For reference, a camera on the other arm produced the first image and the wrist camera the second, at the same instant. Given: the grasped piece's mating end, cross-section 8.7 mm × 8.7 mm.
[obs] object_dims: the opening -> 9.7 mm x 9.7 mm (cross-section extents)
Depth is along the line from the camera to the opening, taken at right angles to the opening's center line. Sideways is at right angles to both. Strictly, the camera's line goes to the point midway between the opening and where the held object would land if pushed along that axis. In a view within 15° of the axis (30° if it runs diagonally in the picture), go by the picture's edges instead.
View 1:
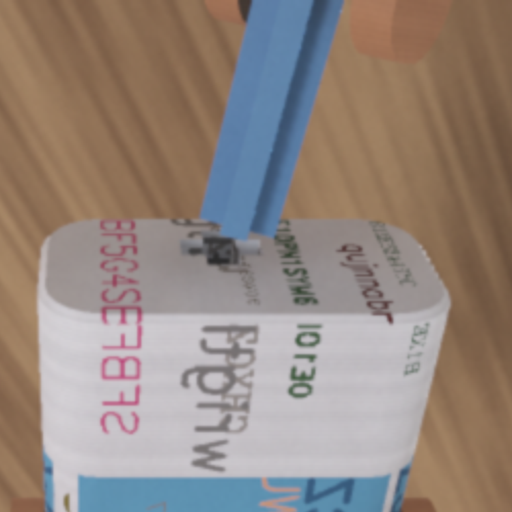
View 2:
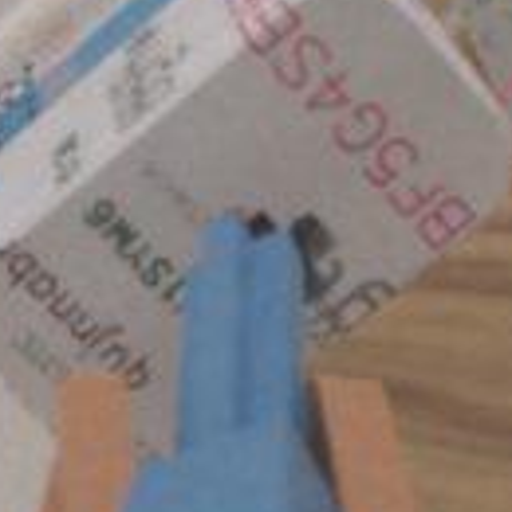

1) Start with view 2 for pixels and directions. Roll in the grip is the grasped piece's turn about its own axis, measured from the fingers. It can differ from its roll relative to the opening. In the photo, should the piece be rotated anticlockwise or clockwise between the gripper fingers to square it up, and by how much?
It should be rotated 30° clockwise between the fingers.
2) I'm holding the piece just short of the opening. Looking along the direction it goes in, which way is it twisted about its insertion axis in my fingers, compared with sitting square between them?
Counterclockwise
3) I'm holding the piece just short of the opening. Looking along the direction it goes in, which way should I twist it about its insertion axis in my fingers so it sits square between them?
Clockwise
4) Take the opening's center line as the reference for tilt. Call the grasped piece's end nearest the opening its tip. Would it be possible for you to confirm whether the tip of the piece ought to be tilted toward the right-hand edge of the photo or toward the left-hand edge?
It ought to be tilted toward the left-hand edge.
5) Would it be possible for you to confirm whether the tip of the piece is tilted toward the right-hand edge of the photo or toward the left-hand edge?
It is tilted toward the right-hand edge.
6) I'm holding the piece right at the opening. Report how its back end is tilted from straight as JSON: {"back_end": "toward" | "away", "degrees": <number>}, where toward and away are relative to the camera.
{"back_end": "away", "degrees": 3}
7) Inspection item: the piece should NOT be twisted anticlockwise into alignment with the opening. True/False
False
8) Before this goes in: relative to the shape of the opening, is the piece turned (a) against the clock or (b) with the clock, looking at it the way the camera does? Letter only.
b
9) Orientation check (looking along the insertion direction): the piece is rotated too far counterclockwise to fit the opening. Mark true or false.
False
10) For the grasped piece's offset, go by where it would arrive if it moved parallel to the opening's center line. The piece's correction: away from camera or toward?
Away from the camera.
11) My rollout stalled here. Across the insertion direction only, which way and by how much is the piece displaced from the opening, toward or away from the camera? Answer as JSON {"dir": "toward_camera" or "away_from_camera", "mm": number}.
{"dir": "toward_camera", "mm": 3}
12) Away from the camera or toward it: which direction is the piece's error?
Toward the camera.
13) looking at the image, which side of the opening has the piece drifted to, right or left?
left
